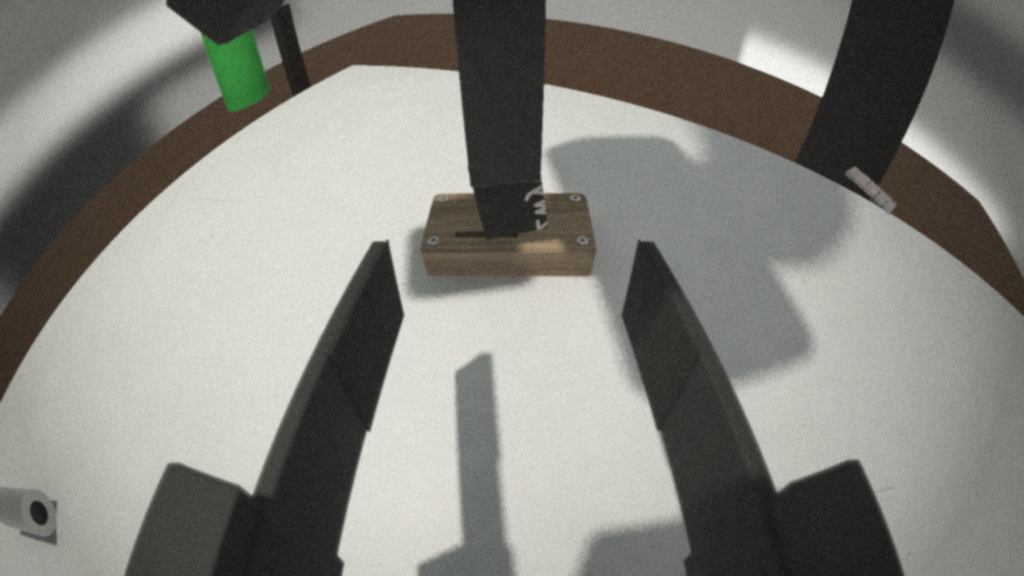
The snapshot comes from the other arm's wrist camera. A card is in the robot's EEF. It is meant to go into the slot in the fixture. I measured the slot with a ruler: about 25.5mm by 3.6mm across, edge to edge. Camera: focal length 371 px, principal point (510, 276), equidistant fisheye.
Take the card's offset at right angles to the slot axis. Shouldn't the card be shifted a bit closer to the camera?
No
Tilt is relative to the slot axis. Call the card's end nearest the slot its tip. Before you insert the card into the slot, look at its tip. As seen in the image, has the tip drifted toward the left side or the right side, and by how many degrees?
The right side, 8 degrees
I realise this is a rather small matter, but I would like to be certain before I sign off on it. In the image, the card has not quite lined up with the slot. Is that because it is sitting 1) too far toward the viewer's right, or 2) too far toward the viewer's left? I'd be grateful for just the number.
1
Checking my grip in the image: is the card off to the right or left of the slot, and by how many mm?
Right, 12 mm
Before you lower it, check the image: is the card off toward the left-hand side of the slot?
No
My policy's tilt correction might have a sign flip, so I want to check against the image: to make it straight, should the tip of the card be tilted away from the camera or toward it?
The tip should be tilted away from the camera.
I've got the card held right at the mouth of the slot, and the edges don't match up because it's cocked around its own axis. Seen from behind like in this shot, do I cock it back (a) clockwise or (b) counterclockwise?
a
